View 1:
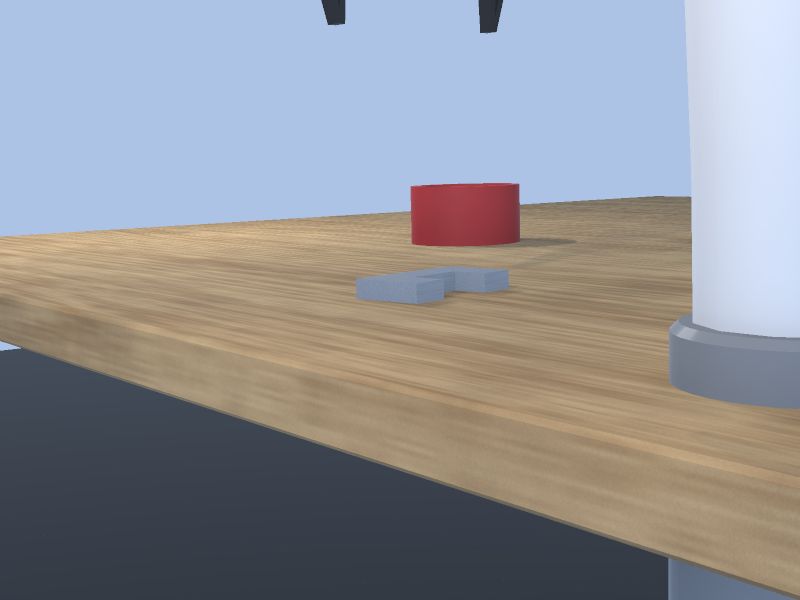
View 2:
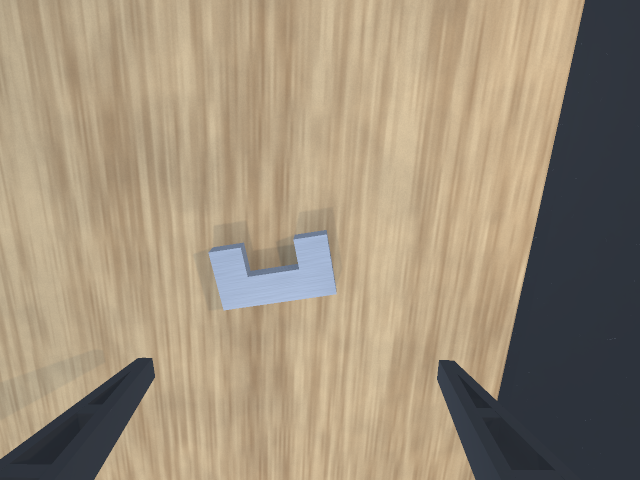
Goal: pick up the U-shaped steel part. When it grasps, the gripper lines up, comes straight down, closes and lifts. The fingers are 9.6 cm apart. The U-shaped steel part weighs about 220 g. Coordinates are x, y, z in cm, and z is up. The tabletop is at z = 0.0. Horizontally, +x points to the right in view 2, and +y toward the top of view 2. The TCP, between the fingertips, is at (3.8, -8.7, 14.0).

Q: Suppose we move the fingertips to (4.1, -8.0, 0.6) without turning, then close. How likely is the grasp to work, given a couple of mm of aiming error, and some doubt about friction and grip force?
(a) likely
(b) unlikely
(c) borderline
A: c

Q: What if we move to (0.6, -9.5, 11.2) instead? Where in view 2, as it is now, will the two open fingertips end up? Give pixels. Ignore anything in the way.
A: (109, 341) and (340, 343)

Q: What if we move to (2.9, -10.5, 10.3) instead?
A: (174, 350) and (391, 351)
